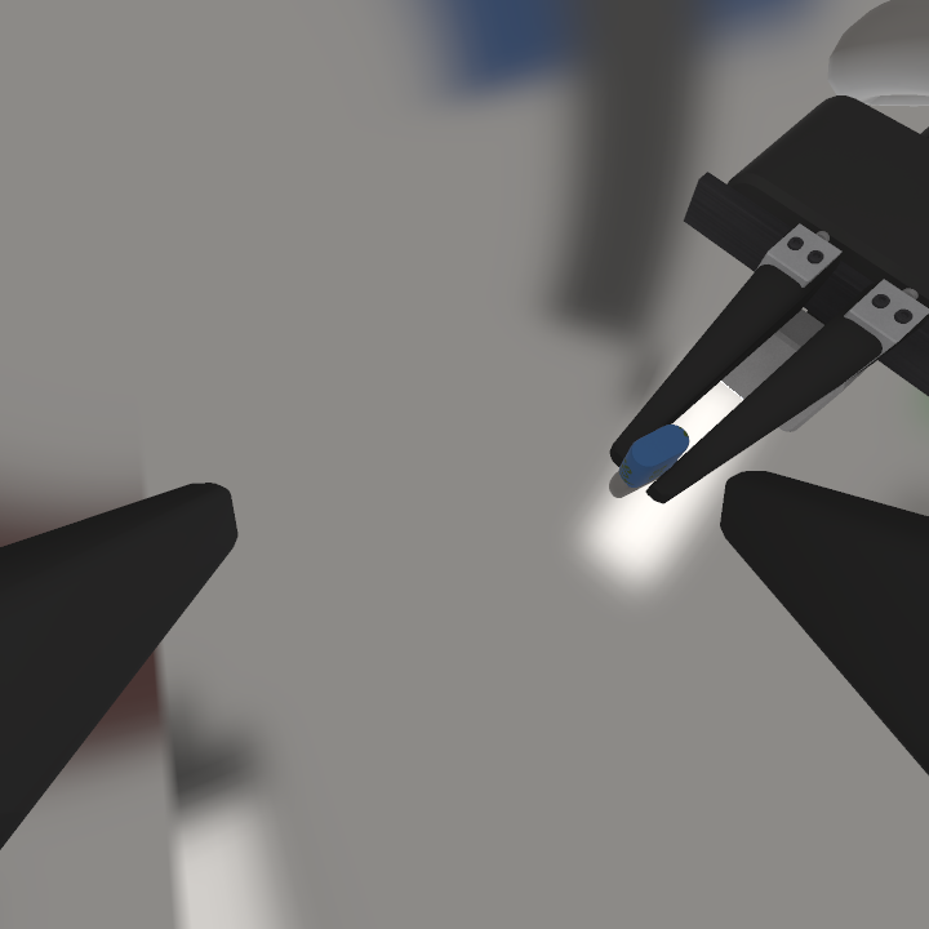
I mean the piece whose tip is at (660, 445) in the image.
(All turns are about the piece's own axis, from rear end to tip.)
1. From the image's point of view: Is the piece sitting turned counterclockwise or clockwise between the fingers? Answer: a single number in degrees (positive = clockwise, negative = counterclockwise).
14

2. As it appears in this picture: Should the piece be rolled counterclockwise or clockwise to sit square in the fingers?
Counterclockwise

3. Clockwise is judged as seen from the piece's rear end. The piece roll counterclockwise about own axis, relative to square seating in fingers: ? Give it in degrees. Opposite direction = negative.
14
